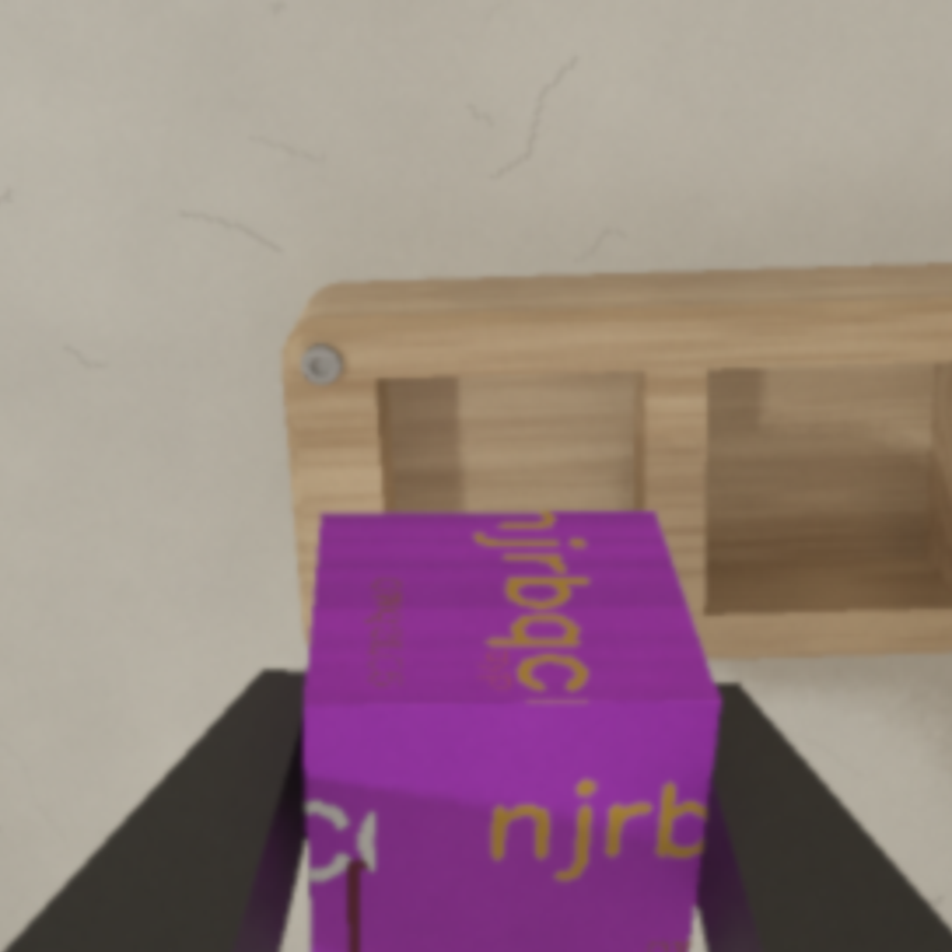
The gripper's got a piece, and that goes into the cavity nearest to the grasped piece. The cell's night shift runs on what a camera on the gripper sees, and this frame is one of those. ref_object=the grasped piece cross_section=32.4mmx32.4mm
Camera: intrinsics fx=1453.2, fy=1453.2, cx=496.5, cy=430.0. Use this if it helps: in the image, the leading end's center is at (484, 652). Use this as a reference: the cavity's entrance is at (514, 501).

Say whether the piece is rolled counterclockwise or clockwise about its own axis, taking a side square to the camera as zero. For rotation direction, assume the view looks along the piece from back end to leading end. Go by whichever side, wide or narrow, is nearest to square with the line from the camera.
Clockwise
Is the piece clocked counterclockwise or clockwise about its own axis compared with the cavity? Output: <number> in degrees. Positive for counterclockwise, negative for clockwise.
-4
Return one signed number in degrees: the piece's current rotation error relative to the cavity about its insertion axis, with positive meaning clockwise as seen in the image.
4
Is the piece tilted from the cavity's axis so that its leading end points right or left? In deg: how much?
Left, 4°
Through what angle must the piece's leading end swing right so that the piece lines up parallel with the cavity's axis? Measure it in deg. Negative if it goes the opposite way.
4
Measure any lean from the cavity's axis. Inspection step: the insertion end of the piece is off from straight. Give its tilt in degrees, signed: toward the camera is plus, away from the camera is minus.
8°
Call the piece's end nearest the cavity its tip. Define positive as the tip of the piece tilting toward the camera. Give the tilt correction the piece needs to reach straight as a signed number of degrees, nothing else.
-8
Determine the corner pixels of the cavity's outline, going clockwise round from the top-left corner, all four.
(375, 378), (645, 370), (645, 617), (390, 624)
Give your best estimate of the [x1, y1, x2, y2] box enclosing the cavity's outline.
[375, 370, 645, 624]
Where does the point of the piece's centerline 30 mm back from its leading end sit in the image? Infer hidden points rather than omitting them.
(505, 857)
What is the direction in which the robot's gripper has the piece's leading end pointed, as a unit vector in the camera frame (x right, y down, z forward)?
[-0.07, -0.43, 0.90]
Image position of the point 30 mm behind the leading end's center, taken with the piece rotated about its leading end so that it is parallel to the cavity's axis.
(480, 818)
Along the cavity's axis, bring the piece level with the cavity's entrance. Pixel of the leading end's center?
(488, 500)
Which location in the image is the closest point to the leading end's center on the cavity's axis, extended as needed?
(517, 653)
